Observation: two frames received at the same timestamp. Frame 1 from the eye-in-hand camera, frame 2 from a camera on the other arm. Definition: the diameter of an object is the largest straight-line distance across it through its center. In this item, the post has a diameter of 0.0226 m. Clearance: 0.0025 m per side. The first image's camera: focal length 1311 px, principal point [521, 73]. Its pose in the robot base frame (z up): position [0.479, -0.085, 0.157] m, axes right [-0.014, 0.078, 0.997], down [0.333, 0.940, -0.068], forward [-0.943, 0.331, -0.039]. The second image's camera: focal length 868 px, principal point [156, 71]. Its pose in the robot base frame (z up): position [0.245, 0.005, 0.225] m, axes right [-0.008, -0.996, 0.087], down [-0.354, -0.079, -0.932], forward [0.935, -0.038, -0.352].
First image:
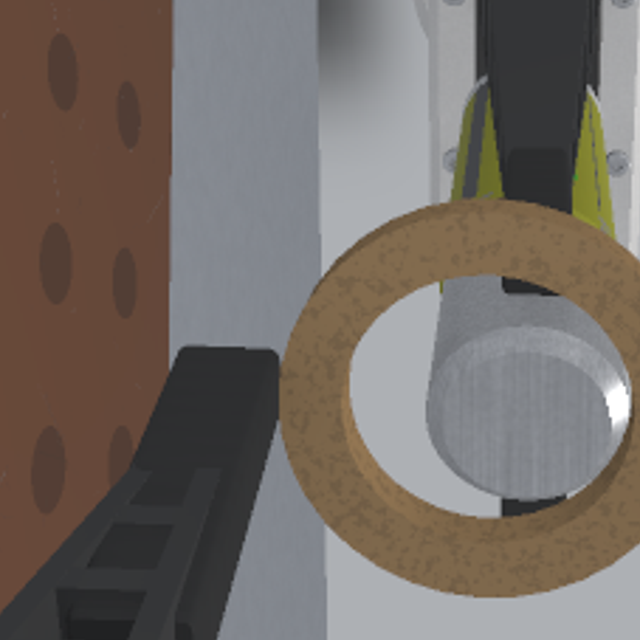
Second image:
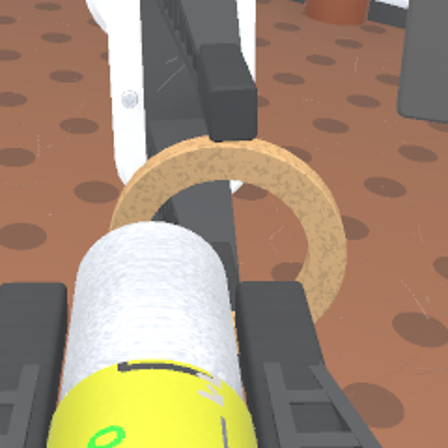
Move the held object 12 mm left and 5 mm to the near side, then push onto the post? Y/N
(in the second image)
No. Tilt the held object's rear end 6° left and 2° to the near side, pivoting on its leading end. Then make that move, and slide it straight on.
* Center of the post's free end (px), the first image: [526, 425]
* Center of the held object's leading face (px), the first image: [490, 391]
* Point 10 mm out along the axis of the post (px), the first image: [525, 483]
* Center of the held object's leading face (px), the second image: [225, 255]
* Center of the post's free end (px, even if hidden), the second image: [151, 279]
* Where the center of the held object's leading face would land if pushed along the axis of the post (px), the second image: [232, 299]
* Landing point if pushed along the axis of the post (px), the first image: [494, 326]
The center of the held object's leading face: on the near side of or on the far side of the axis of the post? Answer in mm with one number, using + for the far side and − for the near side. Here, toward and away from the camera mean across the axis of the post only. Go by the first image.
-12
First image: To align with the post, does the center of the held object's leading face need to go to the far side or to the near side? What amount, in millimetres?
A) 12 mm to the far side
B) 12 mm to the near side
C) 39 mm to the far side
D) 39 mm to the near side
A
